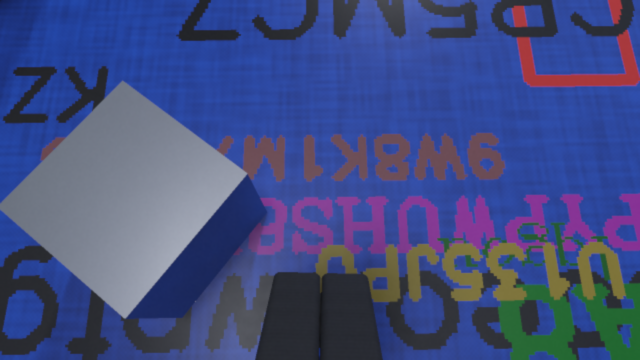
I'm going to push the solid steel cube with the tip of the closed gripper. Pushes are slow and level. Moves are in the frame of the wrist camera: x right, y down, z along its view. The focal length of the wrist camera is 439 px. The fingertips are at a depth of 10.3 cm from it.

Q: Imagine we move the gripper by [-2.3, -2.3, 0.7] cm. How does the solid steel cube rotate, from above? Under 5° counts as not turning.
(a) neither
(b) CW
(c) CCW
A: c

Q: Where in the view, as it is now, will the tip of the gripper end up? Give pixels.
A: [230, 214]

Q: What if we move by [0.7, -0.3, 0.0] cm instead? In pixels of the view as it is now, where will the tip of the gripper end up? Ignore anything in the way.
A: [350, 303]

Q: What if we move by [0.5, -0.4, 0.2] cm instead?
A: [340, 294]

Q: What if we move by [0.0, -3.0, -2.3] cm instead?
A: [320, 187]
